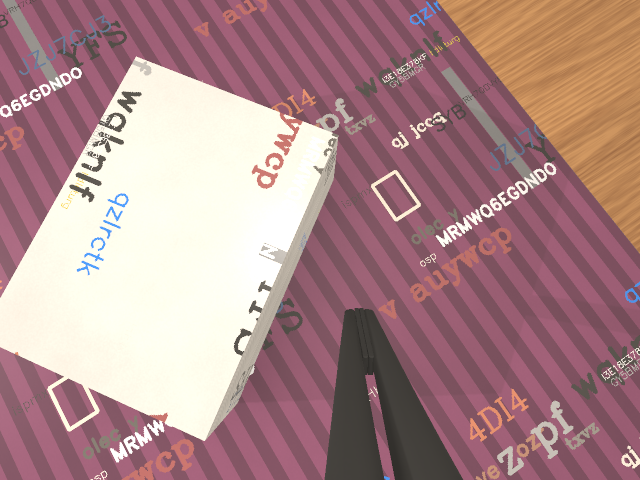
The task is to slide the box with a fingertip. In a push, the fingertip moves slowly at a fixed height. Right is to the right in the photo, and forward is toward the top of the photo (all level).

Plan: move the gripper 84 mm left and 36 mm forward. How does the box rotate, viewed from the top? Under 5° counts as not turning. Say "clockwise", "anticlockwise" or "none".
none

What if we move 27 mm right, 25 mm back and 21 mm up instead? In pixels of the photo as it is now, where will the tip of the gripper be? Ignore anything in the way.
[438, 388]
